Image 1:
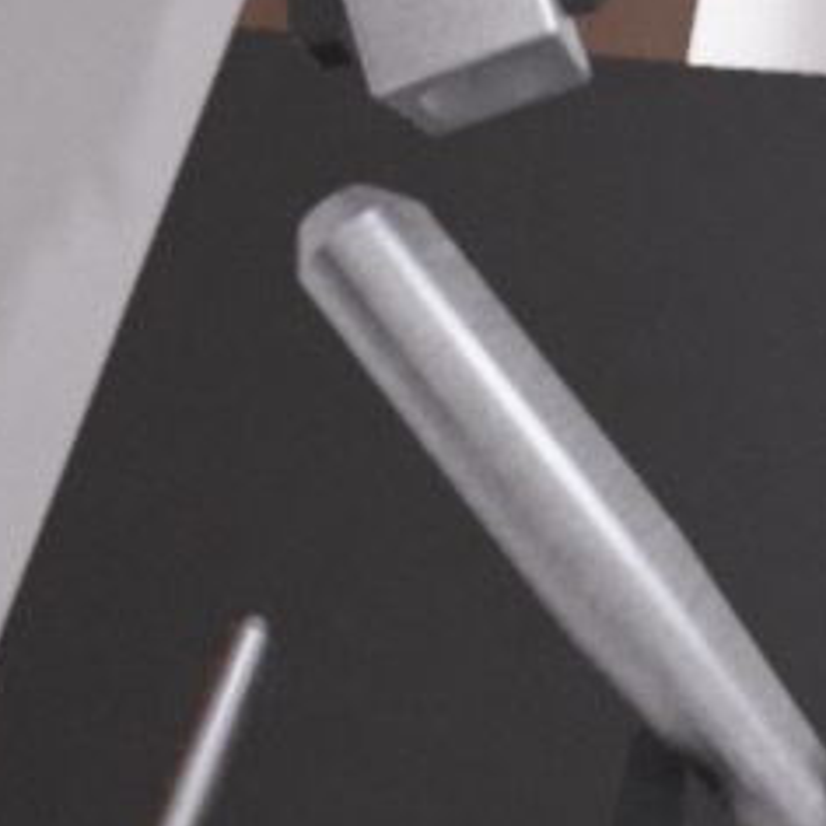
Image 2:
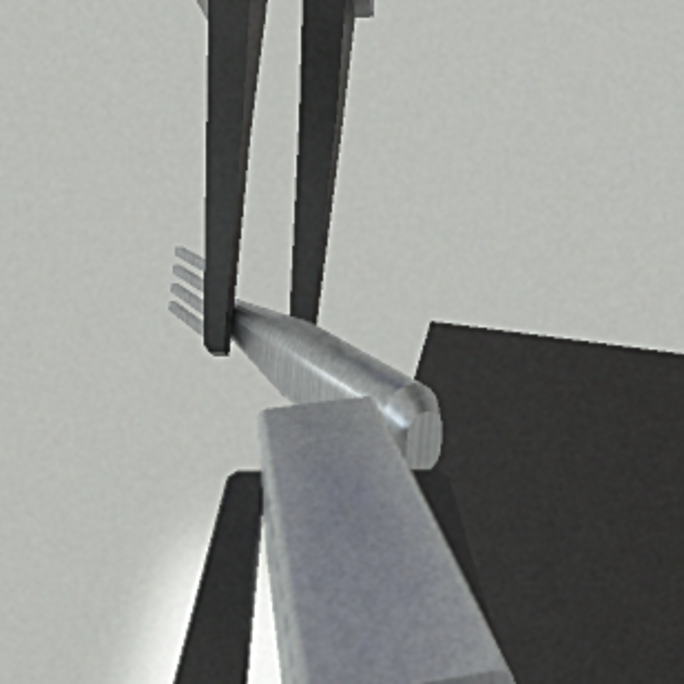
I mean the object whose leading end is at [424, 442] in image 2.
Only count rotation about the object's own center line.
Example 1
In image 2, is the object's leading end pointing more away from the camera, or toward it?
toward

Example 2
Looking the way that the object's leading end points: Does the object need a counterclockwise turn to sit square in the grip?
no

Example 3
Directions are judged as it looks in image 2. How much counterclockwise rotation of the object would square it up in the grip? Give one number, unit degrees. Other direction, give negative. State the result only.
10.7

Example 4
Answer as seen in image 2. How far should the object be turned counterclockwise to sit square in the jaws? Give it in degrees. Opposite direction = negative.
10.7

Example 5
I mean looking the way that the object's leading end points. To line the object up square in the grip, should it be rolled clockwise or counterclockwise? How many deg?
10.7° clockwise
